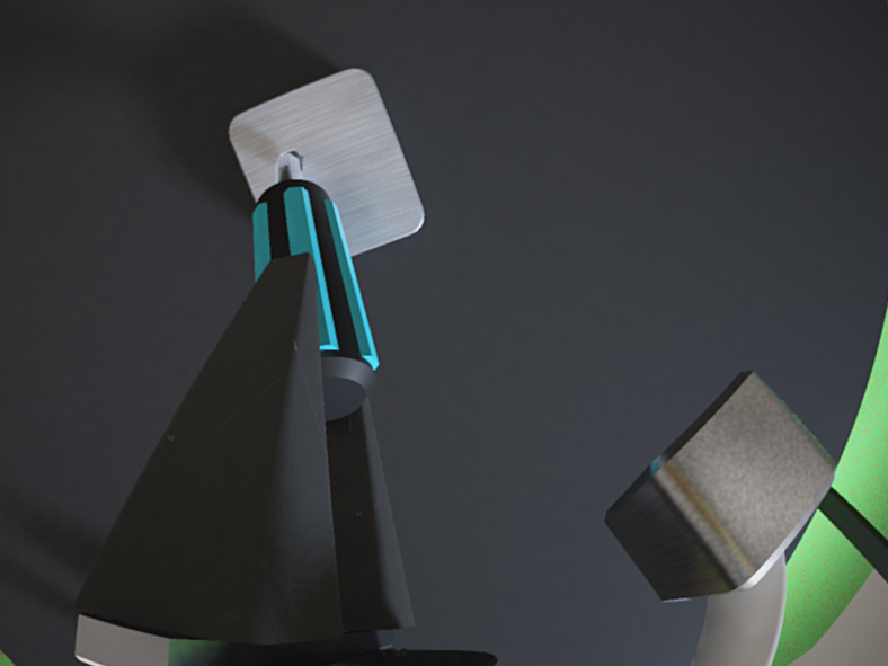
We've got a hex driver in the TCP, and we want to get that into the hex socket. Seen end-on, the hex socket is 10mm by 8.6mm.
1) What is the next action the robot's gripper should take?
Tilt the hex driver's tail end 11.1° left and 30.1° up in the image, pivoting on its leading end. Move the hex driver 1 mm right. Then push it straight in.
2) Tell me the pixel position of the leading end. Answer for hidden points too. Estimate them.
(286, 162)
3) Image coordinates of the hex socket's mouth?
(291, 162)
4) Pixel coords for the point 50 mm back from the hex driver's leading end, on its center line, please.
(298, 244)
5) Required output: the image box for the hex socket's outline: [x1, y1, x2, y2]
[280, 150, 302, 173]
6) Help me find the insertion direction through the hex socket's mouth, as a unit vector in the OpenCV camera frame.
[0.01, -0.31, 0.95]
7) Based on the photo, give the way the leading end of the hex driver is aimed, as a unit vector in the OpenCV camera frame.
[-0.18, -0.74, 0.65]
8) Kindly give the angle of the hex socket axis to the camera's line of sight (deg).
8.5°
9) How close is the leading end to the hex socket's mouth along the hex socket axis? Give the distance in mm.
Hard to tell from nearly end-on: roughly 0 to 17 mm. A side view would settle it.
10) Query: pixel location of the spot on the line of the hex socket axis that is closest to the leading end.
(289, 162)
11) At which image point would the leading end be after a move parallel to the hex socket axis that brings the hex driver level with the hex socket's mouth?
(289, 162)
